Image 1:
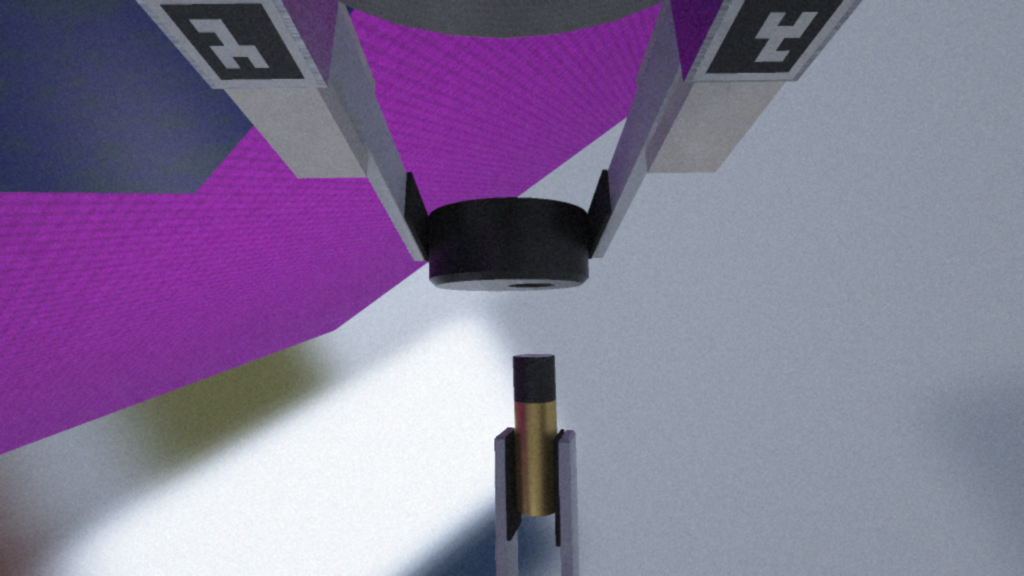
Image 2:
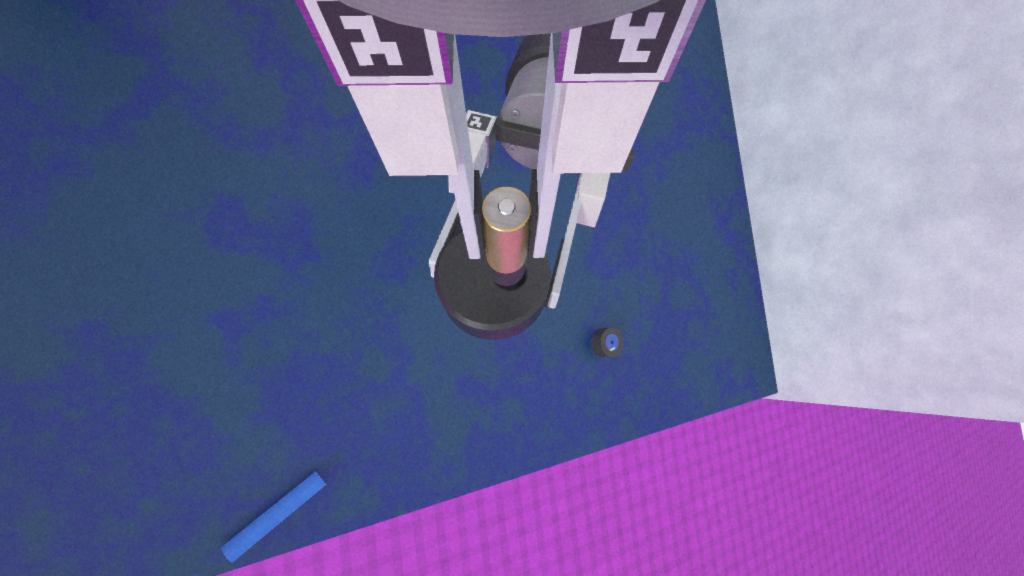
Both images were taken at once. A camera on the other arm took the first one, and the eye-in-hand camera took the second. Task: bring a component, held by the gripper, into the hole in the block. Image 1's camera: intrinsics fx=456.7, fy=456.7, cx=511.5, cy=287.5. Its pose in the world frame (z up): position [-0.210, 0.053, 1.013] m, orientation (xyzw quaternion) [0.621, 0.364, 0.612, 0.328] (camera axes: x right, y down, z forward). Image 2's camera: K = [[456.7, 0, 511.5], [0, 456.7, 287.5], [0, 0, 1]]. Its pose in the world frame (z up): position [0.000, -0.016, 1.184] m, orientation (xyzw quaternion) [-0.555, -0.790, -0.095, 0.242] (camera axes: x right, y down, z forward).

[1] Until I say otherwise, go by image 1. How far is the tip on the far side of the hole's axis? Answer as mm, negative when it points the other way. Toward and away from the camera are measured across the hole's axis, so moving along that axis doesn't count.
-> +6.6
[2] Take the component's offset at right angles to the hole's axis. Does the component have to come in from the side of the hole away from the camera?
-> Yes
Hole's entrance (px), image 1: (532, 285)
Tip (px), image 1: (533, 355)
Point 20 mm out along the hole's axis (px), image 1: (533, 347)
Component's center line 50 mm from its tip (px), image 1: (538, 508)
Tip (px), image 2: (506, 268)
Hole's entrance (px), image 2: (509, 273)
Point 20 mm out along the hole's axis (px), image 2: (509, 256)
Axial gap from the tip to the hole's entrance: 23.1 mm
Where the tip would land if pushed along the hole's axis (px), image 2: (506, 287)
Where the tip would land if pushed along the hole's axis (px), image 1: (532, 287)
